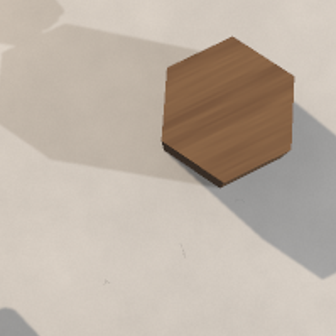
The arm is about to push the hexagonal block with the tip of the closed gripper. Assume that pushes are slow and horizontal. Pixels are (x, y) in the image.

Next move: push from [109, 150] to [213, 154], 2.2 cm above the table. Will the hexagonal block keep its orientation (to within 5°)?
No
